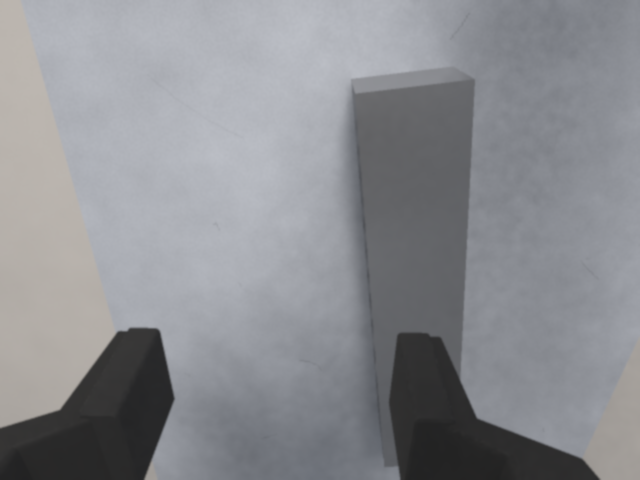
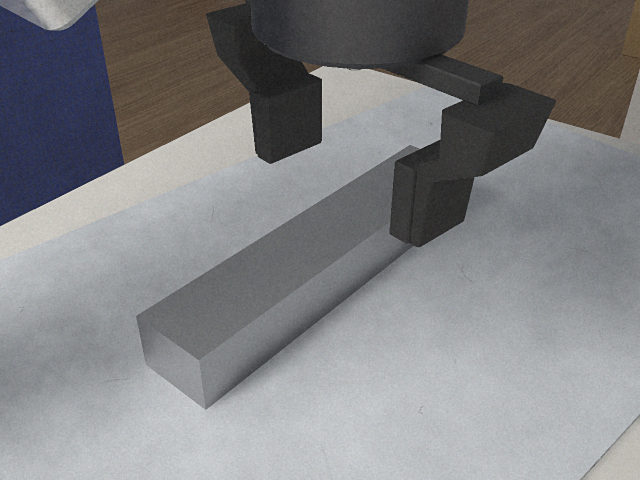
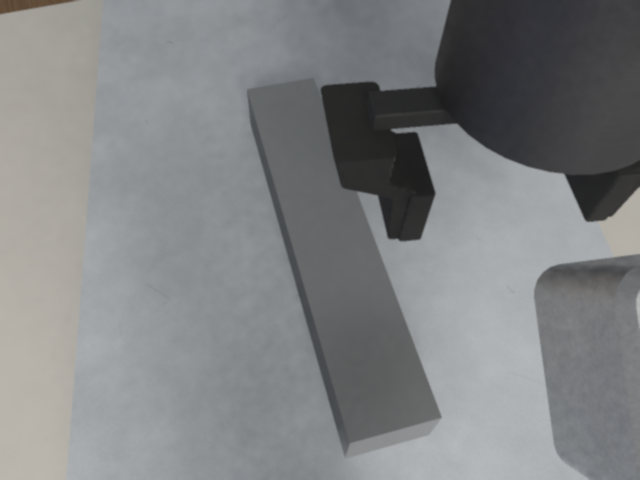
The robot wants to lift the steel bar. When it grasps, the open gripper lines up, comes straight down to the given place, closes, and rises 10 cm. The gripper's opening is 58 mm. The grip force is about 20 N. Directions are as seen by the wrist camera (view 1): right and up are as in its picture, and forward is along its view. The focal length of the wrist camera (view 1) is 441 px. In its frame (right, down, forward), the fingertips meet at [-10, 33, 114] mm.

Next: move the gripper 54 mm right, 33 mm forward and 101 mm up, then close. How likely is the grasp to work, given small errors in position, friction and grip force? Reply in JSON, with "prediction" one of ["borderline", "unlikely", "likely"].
{"prediction": "unlikely"}

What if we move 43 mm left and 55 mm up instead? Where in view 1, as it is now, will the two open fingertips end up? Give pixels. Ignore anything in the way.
[2, 154] and [225, 157]

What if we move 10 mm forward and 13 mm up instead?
[180, 307] and [386, 311]

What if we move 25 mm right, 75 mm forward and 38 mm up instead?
[287, 227] and [422, 229]

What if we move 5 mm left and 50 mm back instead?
[17, 462] and [414, 470]

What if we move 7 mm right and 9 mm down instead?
[194, 401] and [418, 405]
